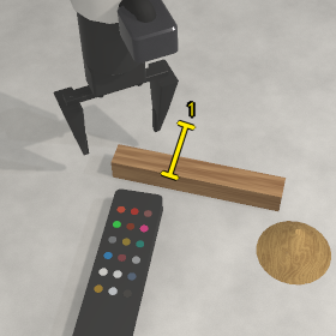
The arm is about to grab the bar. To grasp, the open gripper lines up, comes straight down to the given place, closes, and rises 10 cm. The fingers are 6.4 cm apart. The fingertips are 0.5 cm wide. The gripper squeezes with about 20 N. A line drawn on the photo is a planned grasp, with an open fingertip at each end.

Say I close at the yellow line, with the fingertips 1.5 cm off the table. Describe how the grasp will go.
A finger hits the bar on the way in.
